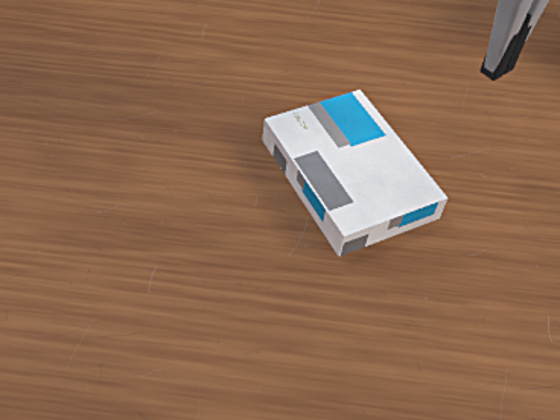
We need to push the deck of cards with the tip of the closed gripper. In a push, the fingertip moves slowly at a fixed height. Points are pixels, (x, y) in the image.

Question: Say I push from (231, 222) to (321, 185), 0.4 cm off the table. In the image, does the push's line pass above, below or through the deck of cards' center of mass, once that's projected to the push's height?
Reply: Through it

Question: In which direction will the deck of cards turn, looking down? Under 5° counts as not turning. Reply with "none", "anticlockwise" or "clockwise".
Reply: none
